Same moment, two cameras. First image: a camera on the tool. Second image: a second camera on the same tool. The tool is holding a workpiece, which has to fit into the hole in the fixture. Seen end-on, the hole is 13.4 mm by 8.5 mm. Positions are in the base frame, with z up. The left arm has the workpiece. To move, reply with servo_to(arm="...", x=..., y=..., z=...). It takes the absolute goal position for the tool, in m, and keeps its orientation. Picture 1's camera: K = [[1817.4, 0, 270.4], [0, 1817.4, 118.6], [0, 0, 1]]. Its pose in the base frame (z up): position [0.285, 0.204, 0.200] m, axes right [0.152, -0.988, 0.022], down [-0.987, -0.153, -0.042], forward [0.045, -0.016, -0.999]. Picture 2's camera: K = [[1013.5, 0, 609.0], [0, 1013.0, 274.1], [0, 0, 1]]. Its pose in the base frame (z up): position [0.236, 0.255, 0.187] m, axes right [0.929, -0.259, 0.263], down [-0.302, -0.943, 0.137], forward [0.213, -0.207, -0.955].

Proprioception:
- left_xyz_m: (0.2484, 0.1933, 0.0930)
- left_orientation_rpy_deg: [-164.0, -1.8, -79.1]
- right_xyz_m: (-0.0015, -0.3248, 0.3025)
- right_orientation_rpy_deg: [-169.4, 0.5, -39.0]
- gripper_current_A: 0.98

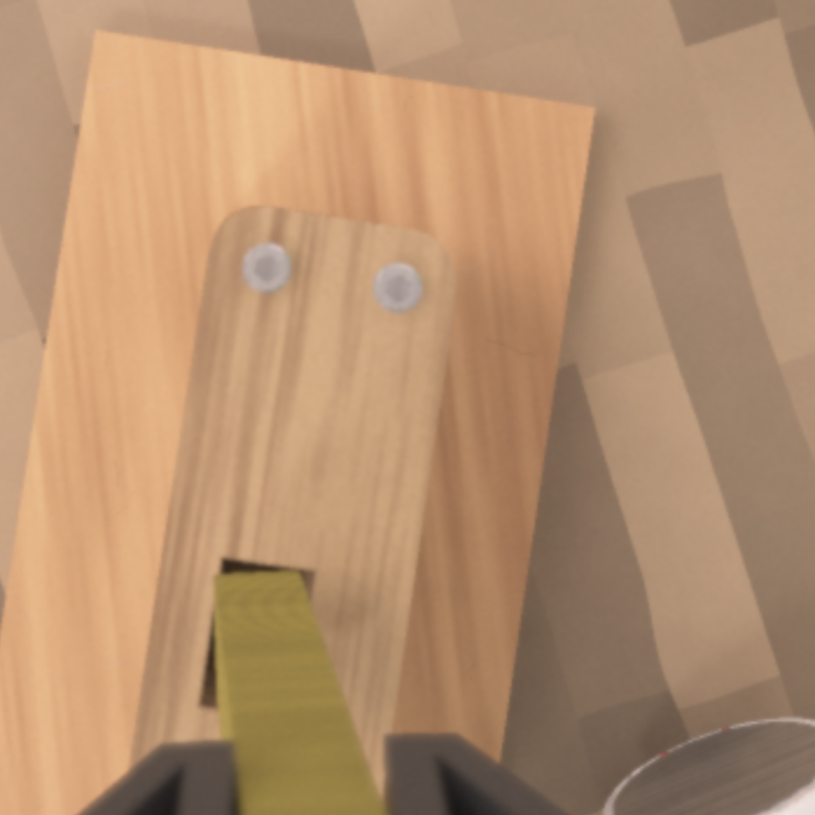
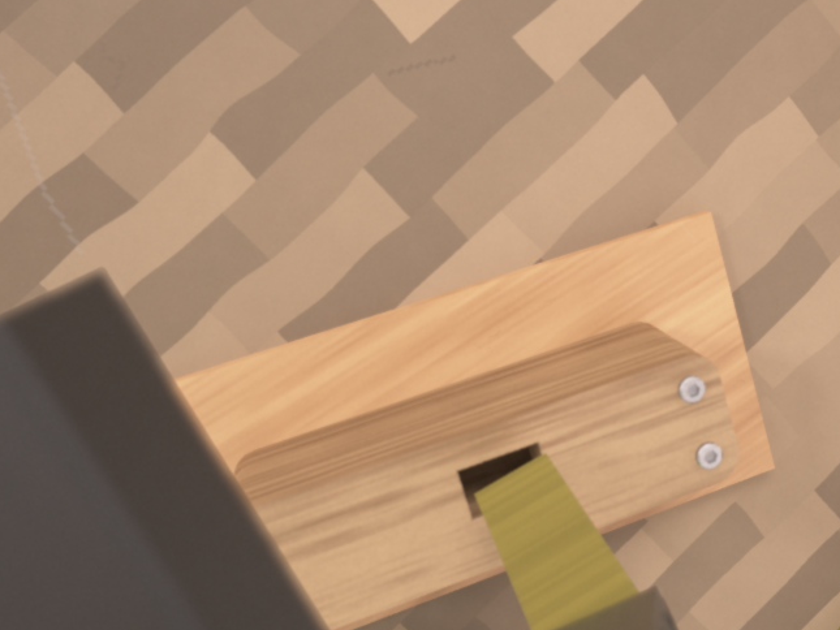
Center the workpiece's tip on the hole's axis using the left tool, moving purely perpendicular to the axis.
servo_to(arm="left", x=0.2471, y=0.1931, z=0.0930)
